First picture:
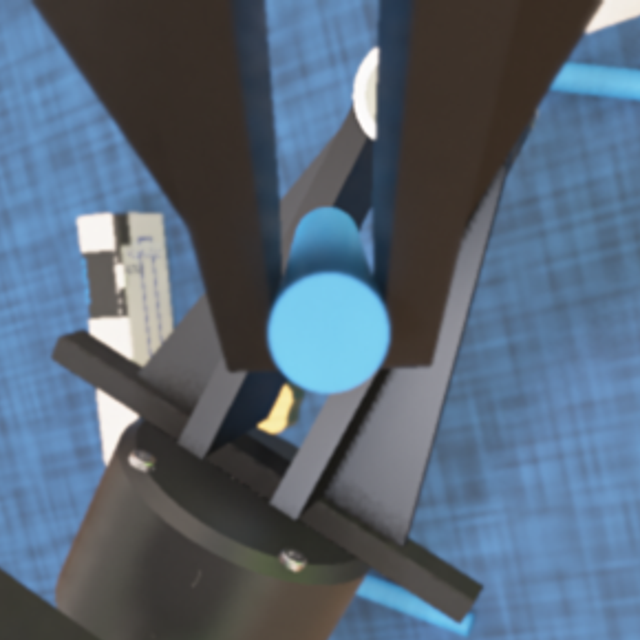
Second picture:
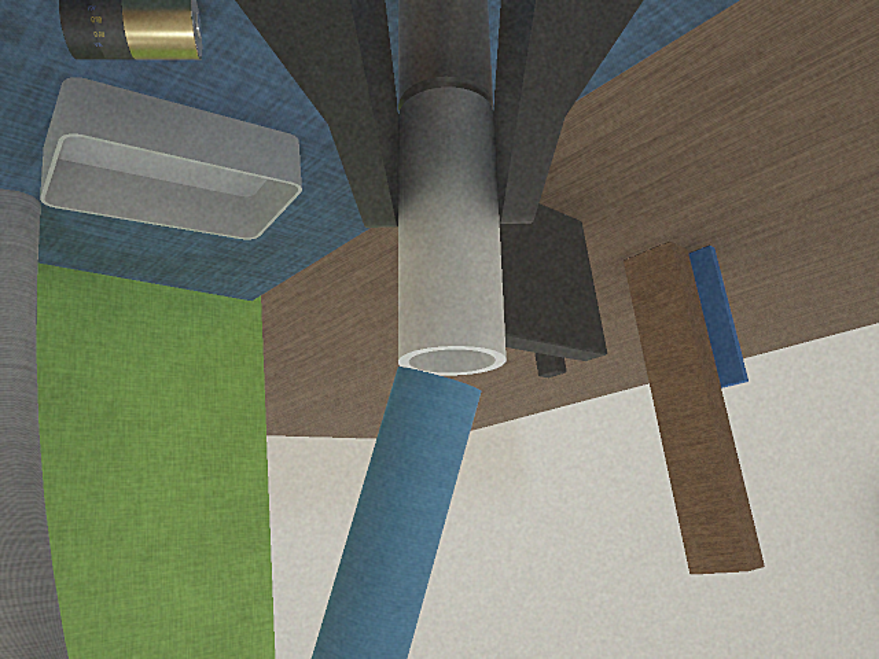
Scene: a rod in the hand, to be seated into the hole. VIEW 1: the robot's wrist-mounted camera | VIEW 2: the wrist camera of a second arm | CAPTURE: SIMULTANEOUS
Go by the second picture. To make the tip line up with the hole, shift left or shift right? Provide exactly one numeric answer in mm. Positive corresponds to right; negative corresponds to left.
2
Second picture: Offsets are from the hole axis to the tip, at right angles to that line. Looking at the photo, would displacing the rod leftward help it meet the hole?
No
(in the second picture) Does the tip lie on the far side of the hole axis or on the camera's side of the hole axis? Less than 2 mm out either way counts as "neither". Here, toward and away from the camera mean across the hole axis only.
camera's side
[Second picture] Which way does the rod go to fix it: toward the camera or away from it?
Away from the camera, 22 mm.
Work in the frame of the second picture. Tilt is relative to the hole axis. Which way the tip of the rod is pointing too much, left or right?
It points too much to the right.
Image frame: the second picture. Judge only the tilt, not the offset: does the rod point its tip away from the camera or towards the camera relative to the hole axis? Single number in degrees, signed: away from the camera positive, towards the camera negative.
-9
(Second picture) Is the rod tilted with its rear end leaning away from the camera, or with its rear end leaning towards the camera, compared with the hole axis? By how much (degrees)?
away, 9°
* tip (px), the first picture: (326, 240)
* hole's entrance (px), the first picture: (405, 94)
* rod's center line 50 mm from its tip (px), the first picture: (327, 284)
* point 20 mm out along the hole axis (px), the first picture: (363, 88)
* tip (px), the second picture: (439, 379)
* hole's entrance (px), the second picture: (452, 361)
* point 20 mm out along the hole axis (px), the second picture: (455, 507)
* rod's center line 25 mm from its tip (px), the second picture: (372, 613)
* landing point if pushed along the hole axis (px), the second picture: (438, 309)
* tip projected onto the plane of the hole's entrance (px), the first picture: (344, 236)
